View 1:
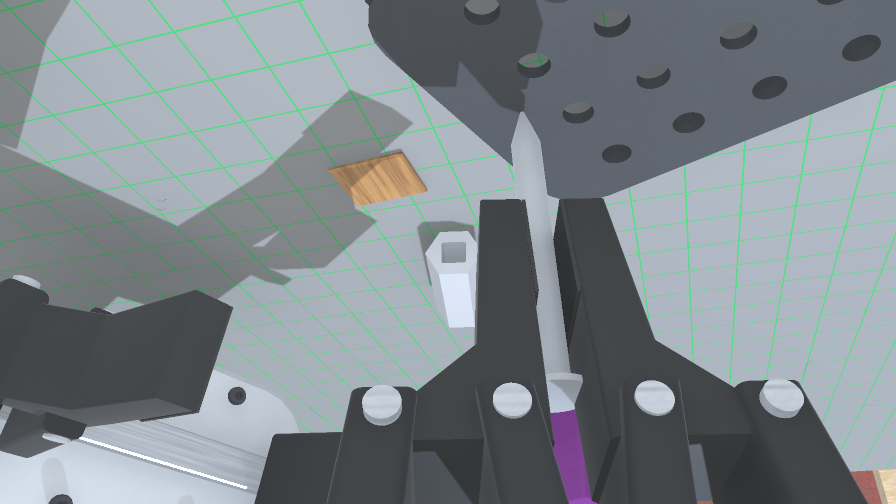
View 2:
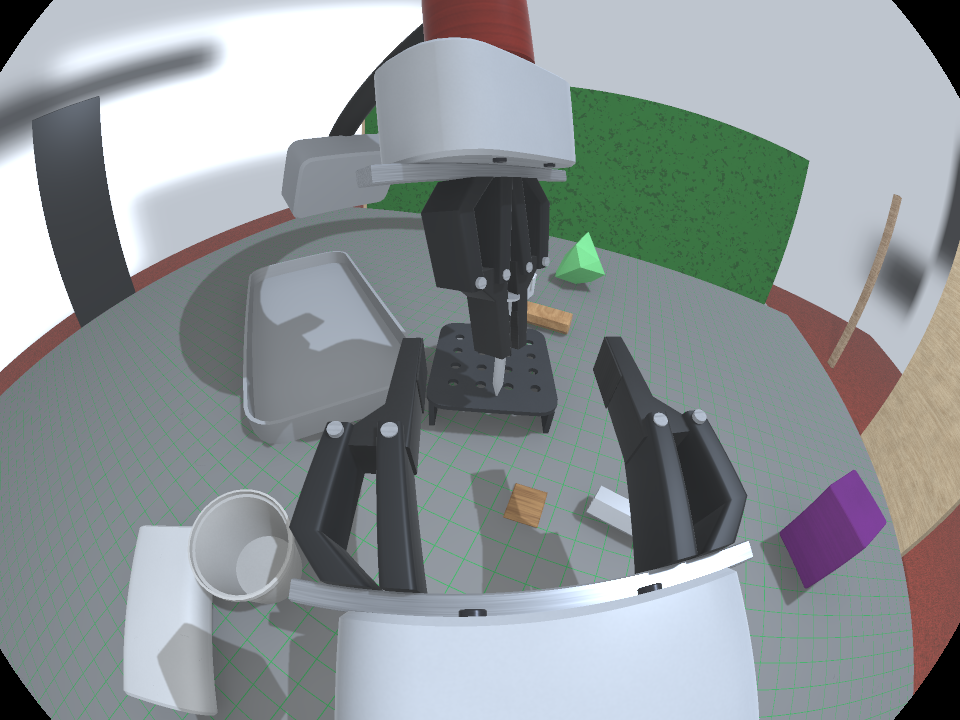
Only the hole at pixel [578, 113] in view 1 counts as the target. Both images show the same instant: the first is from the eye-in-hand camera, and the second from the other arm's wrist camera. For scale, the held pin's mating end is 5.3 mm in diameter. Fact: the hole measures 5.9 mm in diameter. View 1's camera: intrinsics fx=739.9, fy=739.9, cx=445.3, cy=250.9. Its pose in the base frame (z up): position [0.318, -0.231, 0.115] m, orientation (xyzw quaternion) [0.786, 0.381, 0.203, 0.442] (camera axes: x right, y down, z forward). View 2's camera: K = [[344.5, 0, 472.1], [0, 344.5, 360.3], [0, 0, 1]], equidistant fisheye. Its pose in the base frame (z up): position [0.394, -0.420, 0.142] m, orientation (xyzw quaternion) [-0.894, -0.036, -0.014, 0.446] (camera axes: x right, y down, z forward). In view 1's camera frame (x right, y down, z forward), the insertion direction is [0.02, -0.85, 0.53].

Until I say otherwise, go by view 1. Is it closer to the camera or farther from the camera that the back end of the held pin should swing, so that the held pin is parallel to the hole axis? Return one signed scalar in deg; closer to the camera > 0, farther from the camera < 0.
-3
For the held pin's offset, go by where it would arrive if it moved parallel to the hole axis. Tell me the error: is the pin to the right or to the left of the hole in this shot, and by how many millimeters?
To the left, 10.3 millimeters
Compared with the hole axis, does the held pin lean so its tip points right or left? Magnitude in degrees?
Left, 3°
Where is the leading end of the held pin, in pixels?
[522, 113]
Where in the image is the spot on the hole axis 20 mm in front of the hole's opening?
[587, 200]
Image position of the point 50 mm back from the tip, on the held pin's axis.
[549, 354]
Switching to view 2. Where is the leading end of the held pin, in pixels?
[496, 395]
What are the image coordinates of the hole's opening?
[508, 386]
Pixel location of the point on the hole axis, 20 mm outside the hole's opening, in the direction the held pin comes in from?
[513, 356]
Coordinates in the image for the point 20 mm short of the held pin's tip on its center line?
[499, 363]
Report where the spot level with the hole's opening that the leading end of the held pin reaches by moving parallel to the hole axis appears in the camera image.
[496, 395]
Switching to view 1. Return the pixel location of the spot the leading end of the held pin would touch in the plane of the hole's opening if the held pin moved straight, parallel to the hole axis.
[522, 112]
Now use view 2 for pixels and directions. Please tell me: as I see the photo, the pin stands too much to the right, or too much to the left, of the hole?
Too much to the left
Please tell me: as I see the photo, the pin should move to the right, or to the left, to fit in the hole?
To the right
